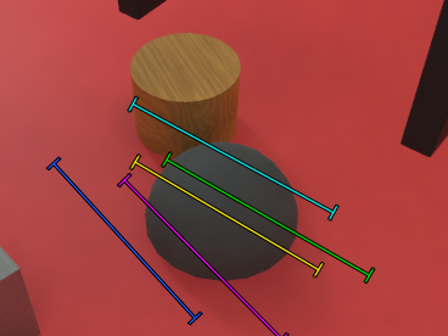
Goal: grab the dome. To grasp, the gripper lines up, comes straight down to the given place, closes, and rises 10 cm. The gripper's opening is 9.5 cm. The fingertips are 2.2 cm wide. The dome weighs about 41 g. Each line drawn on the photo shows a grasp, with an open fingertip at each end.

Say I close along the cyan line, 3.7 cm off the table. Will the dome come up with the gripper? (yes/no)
no
